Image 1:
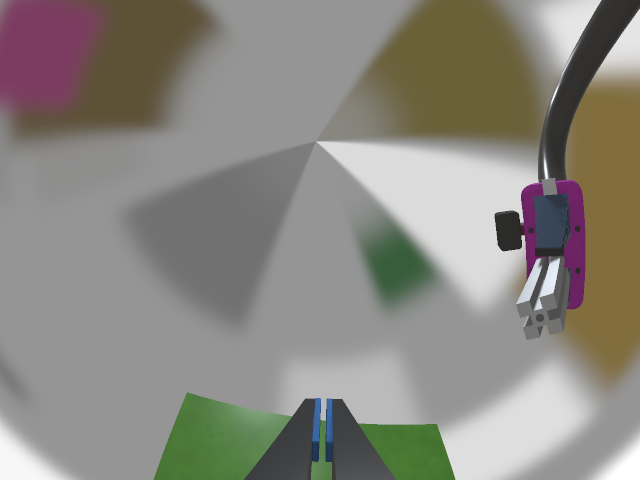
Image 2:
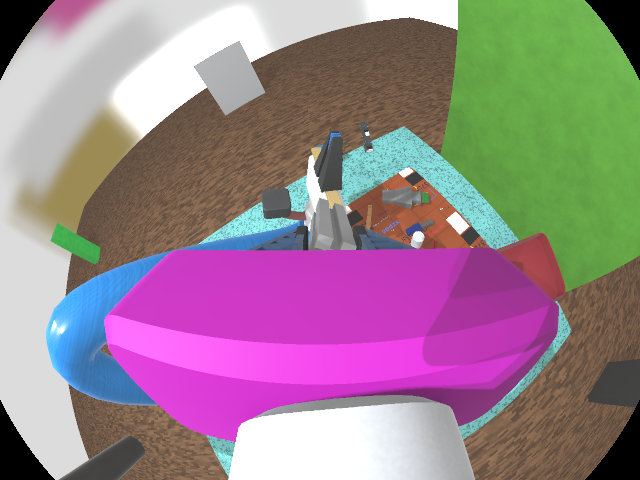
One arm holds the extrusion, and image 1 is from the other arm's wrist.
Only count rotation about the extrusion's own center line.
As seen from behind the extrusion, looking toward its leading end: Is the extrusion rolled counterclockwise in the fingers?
No

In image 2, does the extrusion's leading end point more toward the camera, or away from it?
Away

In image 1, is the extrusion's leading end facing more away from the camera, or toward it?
Toward
